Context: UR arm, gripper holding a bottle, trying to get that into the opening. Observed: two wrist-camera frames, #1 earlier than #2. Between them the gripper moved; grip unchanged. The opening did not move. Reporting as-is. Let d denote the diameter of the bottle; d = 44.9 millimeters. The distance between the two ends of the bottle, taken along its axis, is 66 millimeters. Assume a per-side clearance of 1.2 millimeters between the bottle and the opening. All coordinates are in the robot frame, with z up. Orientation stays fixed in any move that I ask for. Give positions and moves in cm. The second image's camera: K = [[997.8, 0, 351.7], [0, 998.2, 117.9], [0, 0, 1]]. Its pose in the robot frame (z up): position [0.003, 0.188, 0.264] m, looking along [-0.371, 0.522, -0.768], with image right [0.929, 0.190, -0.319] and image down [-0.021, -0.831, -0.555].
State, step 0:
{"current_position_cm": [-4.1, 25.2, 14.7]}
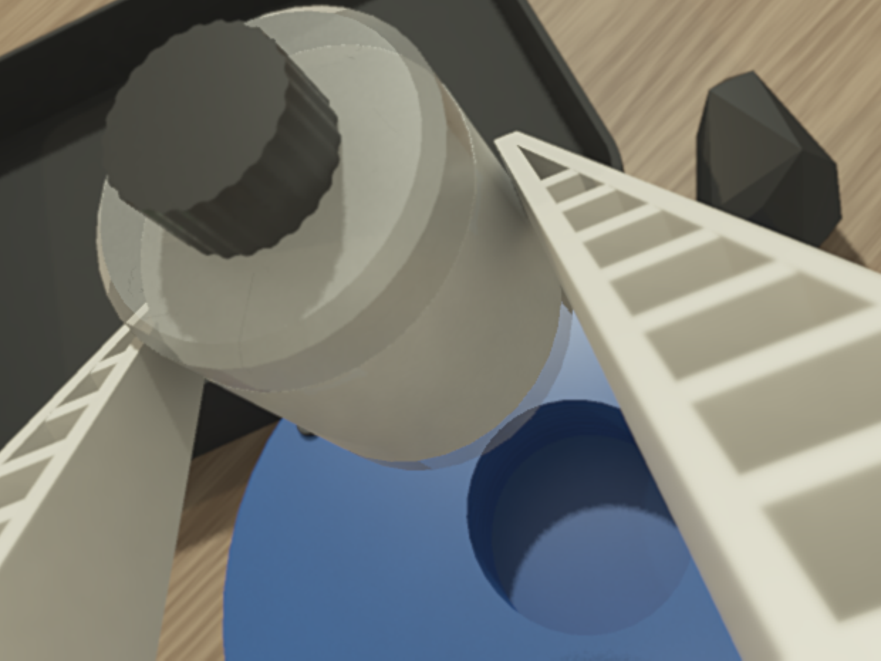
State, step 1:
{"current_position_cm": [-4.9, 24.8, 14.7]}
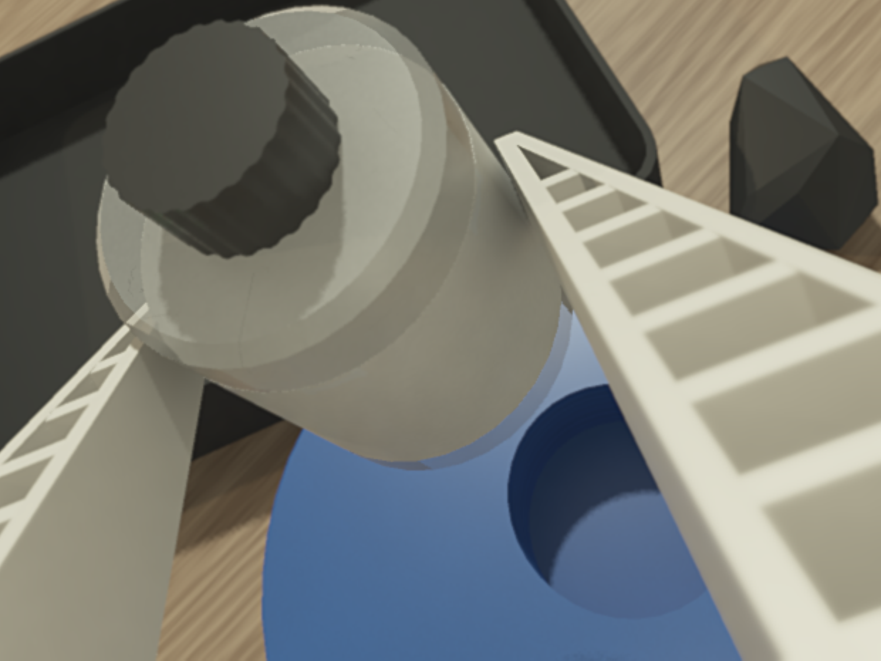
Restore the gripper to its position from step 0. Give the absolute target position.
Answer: [-4.1, 25.2, 14.7]
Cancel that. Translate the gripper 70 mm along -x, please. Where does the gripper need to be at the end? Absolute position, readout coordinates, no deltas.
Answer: [-11.9, 24.8, 14.7]
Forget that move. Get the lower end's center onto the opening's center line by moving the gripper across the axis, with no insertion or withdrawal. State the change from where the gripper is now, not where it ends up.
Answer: [1.9, -0.2, 0.0]
